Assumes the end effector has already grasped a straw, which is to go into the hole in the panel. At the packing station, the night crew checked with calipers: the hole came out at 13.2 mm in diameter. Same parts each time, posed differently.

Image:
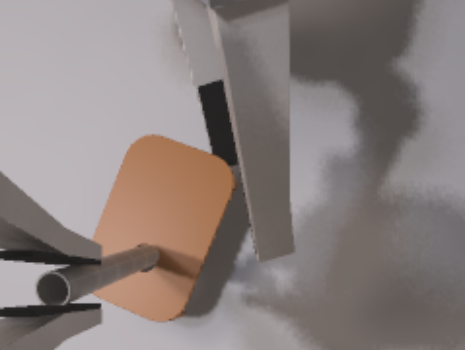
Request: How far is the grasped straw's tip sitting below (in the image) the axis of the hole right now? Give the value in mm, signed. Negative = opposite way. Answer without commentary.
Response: -1.8
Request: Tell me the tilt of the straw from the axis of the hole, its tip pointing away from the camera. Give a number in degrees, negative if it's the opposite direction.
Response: 2
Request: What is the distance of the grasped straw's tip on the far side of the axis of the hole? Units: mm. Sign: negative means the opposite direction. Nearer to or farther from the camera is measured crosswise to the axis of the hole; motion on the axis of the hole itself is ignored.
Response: -2.9
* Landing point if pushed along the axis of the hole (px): (150, 255)
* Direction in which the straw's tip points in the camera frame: [0.19, -0.15, 0.97]

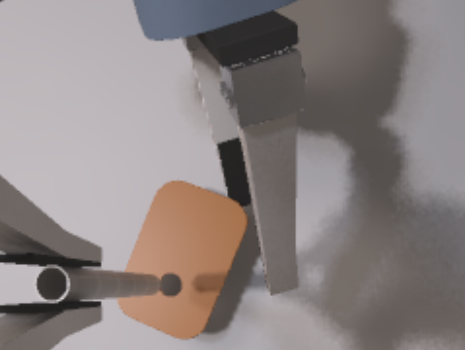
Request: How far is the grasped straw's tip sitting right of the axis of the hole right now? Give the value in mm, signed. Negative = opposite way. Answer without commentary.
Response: 0.0
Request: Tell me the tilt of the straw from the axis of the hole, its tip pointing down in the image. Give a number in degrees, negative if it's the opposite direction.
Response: 0
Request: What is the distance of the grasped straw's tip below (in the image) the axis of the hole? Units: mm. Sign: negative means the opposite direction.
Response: 0.0
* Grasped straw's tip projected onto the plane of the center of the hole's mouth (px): (170, 285)
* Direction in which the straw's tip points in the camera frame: [0.20, 0.00, 0.98]

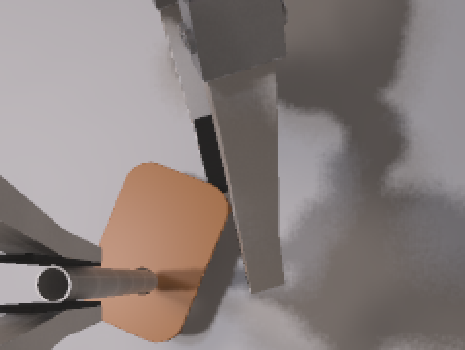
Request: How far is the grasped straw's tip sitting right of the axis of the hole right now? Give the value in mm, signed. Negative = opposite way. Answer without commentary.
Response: 5.6
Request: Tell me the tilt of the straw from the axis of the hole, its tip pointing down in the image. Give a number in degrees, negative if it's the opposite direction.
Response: -1
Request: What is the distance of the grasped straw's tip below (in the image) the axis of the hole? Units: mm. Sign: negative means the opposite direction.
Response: 0.0
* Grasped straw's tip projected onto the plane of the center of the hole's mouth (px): (153, 281)
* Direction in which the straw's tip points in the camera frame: [0.18, -0.02, 0.98]

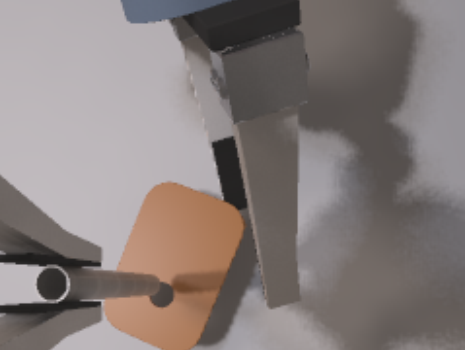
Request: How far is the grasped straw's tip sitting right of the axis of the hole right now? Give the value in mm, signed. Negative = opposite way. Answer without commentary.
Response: 0.4
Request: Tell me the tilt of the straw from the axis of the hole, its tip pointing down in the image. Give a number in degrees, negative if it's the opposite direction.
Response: 0
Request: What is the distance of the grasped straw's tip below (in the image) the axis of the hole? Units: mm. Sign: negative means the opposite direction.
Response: -5.1
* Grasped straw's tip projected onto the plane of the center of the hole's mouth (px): (162, 284)
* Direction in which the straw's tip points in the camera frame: [0.20, 0.00, 0.98]

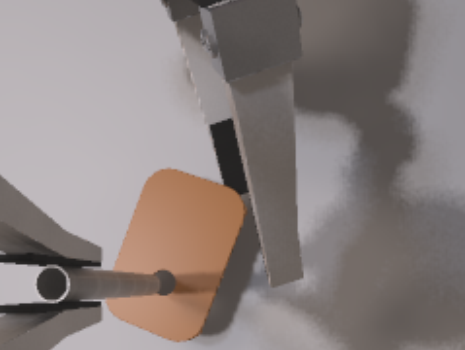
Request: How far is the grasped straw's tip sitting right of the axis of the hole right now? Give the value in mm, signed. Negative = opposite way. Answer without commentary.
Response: -0.9
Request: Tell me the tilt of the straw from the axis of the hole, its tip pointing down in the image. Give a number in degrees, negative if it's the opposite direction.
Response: -1
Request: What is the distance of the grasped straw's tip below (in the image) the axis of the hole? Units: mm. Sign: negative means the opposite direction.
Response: 1.5
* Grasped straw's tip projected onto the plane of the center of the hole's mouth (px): (161, 285)
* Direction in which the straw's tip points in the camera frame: [0.20, 0.00, 0.98]
